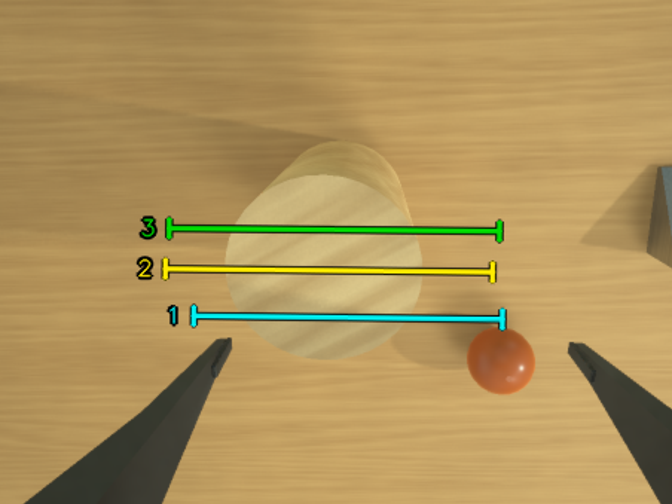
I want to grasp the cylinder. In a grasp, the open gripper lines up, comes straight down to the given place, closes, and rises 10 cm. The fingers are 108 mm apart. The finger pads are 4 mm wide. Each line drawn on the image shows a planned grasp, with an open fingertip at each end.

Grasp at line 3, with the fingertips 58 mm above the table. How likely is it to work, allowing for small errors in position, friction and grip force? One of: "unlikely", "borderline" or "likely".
likely
